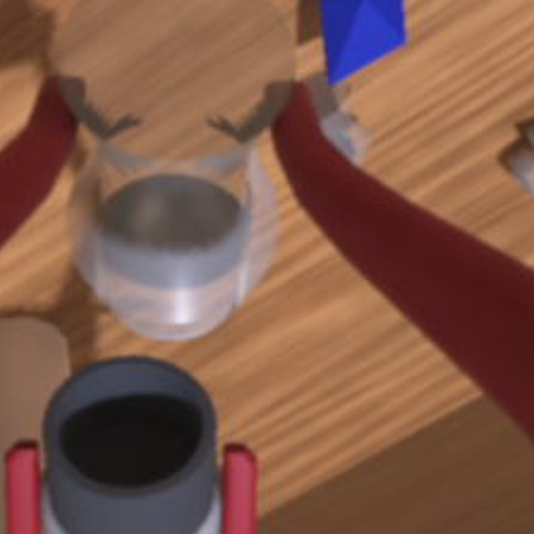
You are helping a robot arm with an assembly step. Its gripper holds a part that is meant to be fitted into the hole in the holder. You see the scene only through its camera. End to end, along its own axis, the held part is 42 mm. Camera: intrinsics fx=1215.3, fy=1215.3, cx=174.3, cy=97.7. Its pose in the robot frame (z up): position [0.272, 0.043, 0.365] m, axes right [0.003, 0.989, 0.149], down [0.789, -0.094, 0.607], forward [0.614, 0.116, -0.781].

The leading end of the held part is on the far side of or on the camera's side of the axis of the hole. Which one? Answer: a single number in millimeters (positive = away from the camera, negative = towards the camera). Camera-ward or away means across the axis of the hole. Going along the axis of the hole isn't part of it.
-1
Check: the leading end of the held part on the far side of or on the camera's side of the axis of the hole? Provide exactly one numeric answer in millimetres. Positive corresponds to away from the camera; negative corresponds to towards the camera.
-1
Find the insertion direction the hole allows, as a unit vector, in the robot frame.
[1.00, 0.00, -0.02]
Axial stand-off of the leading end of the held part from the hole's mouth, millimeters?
31 mm
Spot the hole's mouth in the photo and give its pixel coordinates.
(129, 422)
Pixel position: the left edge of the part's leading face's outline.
(107, 289)
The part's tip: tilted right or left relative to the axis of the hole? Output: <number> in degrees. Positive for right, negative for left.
-1
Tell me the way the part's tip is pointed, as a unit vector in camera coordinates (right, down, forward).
[-0.02, 0.75, 0.66]
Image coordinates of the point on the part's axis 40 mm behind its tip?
(175, 67)
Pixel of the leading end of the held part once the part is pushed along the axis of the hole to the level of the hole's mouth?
(170, 426)
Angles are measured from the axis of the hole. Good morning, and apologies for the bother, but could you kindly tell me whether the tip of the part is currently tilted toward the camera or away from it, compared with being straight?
Away
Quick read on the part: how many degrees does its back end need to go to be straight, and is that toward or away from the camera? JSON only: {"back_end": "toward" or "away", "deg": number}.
{"back_end": "away", "deg": 3}
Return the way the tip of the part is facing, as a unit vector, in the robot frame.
[1.00, -0.01, -0.07]
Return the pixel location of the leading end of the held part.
(170, 288)
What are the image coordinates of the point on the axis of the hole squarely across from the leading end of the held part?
(125, 285)
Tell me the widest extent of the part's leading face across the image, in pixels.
127 px
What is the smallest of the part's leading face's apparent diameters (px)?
99 px
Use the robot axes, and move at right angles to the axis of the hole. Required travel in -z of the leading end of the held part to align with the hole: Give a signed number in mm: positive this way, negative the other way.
1
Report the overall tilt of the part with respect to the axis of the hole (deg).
3 degrees
